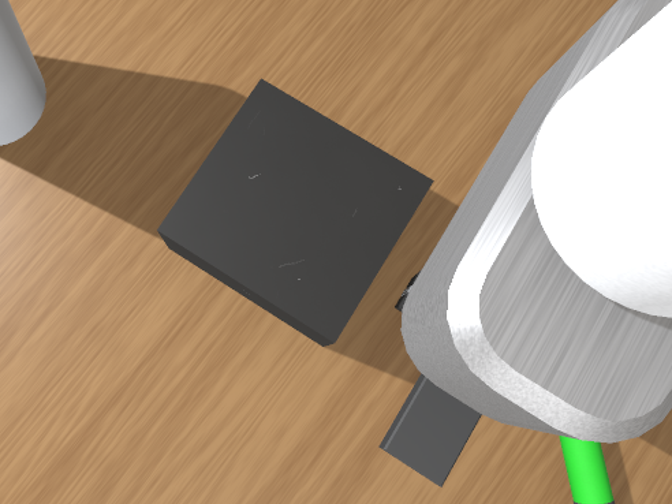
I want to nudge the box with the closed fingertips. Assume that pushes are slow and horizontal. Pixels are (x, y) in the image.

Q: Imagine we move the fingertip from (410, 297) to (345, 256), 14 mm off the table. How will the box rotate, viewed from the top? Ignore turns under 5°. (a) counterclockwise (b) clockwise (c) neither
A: c
